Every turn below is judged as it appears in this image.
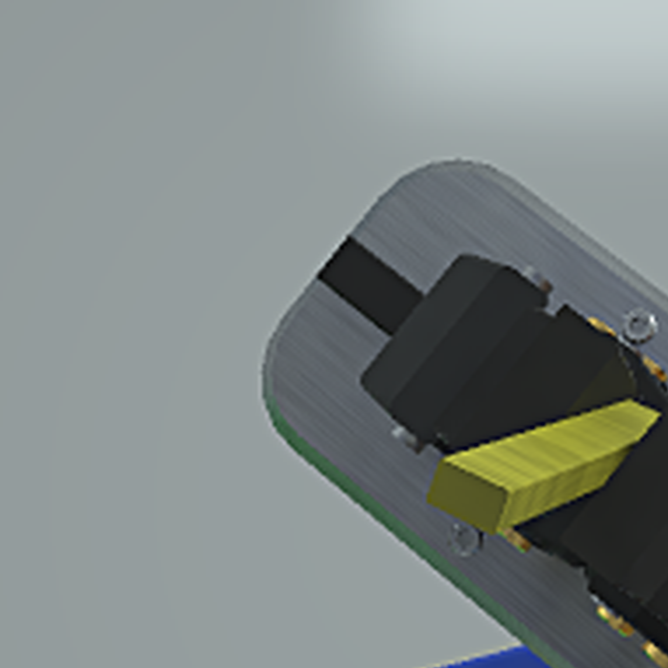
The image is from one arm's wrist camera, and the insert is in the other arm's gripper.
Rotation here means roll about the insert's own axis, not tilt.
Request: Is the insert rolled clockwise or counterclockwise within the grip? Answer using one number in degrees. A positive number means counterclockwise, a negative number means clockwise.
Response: 14
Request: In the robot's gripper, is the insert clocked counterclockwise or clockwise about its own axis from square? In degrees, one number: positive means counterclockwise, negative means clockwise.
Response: 14
